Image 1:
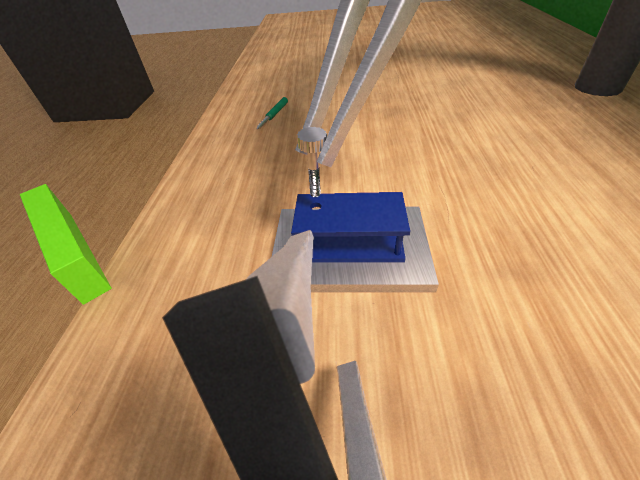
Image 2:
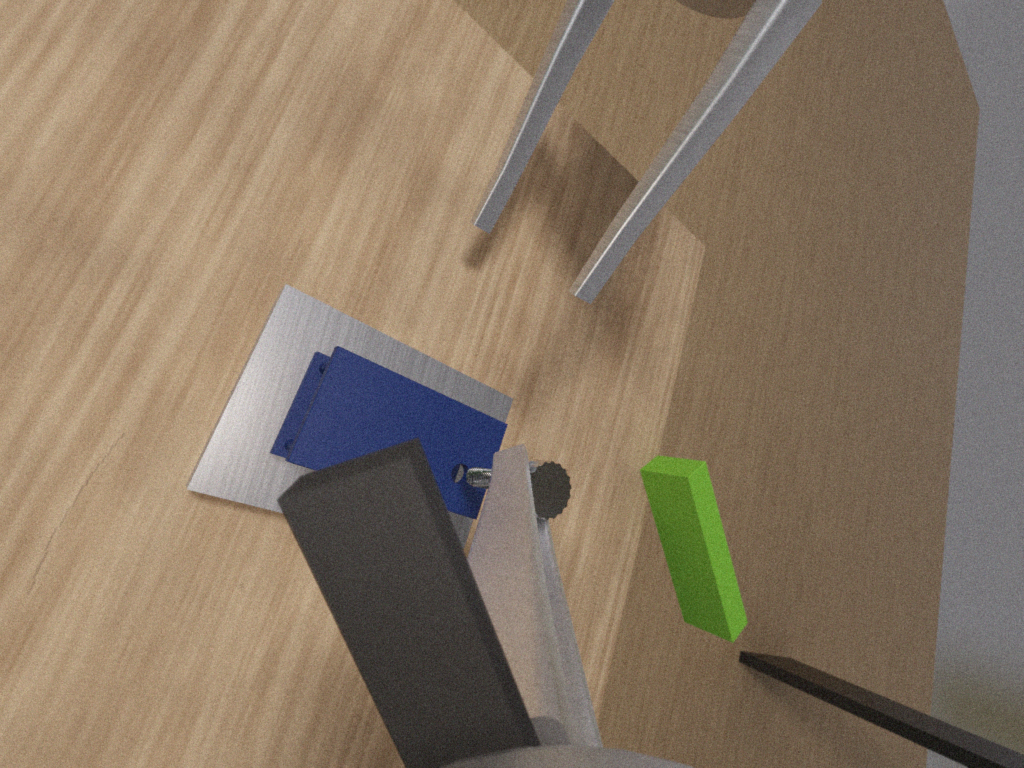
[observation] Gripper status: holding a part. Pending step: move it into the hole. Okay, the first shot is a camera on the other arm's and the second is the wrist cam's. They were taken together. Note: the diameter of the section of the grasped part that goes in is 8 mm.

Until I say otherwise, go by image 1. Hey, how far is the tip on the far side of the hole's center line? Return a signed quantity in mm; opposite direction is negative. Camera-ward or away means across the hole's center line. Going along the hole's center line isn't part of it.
-0.5
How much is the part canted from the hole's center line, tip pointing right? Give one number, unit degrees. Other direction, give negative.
-2
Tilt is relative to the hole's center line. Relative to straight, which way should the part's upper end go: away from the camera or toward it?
Its upper end should go away from the camera.
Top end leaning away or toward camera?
toward
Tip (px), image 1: (315, 194)
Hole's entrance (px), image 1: (315, 206)
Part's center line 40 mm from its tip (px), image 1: (312, 147)
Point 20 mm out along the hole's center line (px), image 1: (313, 185)
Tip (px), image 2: (473, 476)
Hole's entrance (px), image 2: (460, 473)
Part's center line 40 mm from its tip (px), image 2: (532, 487)
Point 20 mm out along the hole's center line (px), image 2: (485, 480)
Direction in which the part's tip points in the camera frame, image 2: [-0.57, 0.06, 0.82]
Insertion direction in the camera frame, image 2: [-0.59, 0.02, 0.81]
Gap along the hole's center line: 12.0 mm
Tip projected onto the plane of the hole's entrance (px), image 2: (459, 472)
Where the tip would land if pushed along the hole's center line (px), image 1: (316, 206)
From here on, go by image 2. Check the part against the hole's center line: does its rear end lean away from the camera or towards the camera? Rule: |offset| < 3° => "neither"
neither
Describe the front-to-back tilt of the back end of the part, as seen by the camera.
Leaning toward the camera
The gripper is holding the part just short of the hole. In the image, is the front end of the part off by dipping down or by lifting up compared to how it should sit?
down
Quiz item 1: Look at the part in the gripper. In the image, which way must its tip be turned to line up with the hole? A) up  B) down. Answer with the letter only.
A
